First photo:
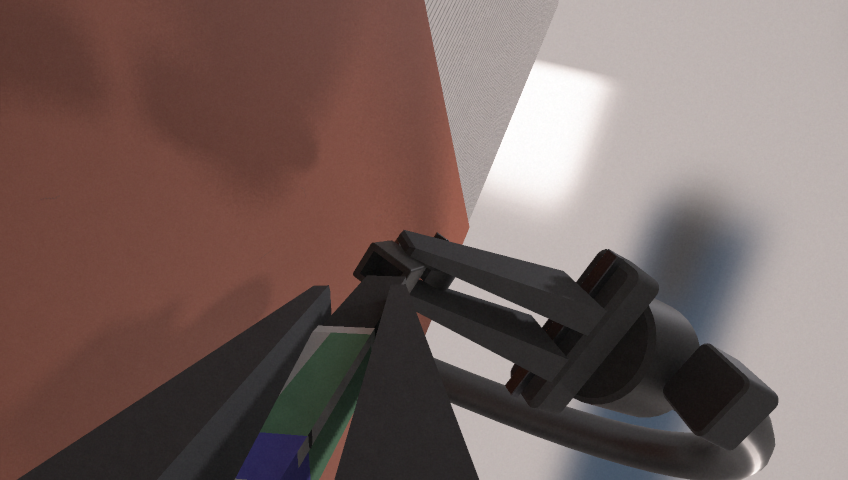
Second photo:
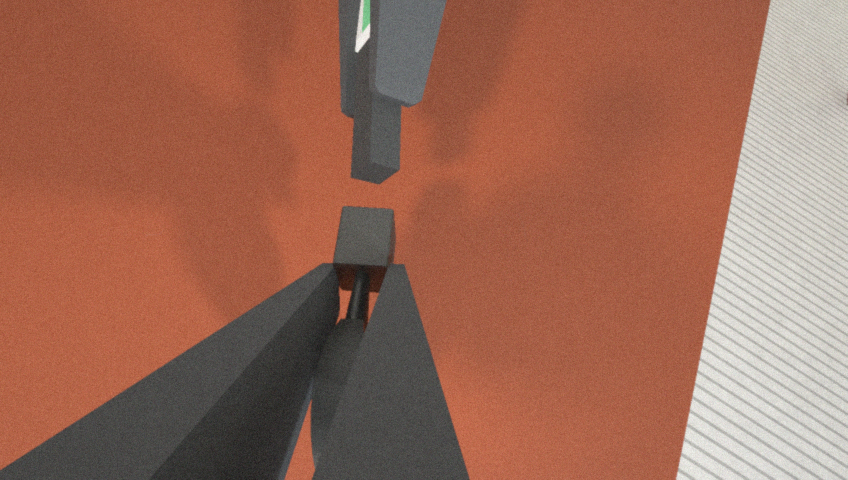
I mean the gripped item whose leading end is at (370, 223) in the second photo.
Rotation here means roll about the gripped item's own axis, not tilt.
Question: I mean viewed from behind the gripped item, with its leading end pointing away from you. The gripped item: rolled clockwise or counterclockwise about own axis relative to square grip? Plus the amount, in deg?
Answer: 0°
